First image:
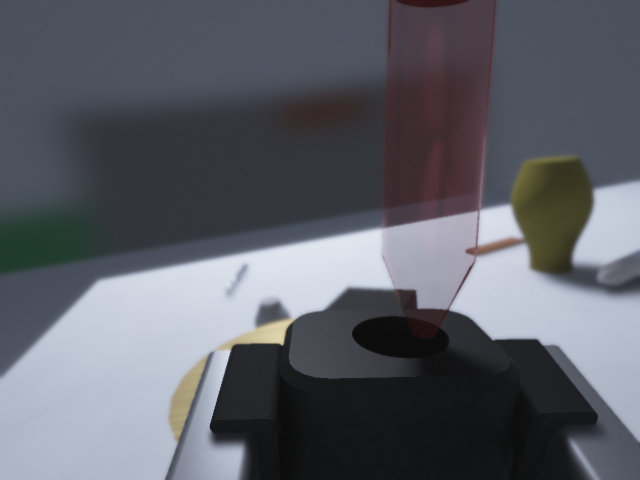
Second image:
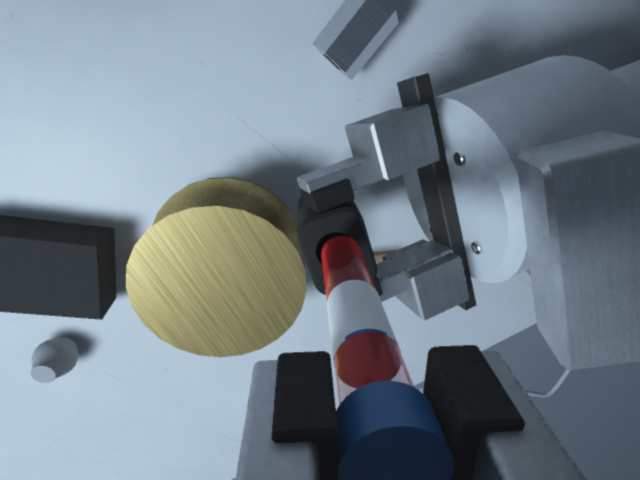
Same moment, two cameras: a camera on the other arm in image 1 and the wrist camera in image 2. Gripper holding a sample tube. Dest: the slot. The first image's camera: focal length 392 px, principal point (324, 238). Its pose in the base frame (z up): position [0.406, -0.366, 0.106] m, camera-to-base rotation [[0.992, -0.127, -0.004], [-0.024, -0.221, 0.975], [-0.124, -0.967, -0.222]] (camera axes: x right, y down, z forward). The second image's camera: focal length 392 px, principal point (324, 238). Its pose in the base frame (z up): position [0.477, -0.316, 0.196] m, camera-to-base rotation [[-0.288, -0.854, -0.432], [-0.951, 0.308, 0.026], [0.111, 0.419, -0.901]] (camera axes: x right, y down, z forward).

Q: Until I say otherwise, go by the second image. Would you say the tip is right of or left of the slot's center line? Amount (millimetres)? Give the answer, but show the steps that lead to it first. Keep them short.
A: Tip at (338, 242), slot at (335, 251)
Gap along the axis ≈ 1.0 mm
Pushed straight in, it lands at (338, 242)
Its miss has a component of 4.6 px right
Scale that way ≈ 2.96 px/mm
Offset = 4.6 / 2.96 = 1.6 mm
Final answer: right, 1.6 mm
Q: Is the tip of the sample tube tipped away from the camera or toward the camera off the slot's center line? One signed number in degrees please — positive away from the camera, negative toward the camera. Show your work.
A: Tip at (338, 242)
50 mm back along its center line: (357, 319)
If it were straight, that would be at (358, 320)
The difference has a component of 1.6 px toward the camera
At about 4.08 px/mm, that's 1.6 / 4.08 = 0.4 mm
Its rear end leans asin(0.4 / 50) = 0° that way
Final answer: 0
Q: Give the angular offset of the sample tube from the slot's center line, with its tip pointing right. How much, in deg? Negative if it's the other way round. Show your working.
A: Tip at (338, 242)
50 mm back along its center line: (357, 319)
If it were straight, that would be at (358, 320)
The difference has a component of 0.6 px left
At about 4.68 px/mm, that's 0.6 / 4.68 = 0.1 mm
Its rear end leans asin(0.1 / 50) = 0° that way
Final answer: 0
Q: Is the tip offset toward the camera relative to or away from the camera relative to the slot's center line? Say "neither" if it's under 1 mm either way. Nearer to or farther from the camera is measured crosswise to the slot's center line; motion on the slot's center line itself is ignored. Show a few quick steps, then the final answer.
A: The second image: tip at (338, 242), slot at (335, 251)
The first image: tip at (423, 333), slot at (399, 334)
Let g be the gap along the axis, d the offset away from the second image's camera, and s the offset to the right in the second image
s ≈ 1.6 mm
In the second image it looks -2.5 mm out along the axis: 0.36 g + 0.93 d - 0.02 s = -2.5
In the first image it looks 0.4 mm out along the axis: 0.91 g - 0.06 d - 0.41 s = 0.4
Solving: g = 1.0 mm, d = -3.0 mm
Final answer: toward
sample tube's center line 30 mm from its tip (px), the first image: (435, 105)
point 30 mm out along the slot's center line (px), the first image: (406, 114)
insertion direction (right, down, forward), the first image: [0.01, 0.98, 0.20]
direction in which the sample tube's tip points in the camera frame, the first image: [0.00, 0.98, 0.19]
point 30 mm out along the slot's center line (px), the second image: (344, 290)
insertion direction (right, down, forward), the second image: [-0.05, -0.32, 0.95]
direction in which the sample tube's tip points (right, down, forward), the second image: [-0.05, -0.32, 0.95]
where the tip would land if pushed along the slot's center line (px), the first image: (423, 339)
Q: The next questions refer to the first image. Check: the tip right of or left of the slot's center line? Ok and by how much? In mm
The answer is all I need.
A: right, 3.2 mm
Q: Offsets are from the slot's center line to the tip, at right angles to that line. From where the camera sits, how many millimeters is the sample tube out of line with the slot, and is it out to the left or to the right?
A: 3.2 mm, to the right
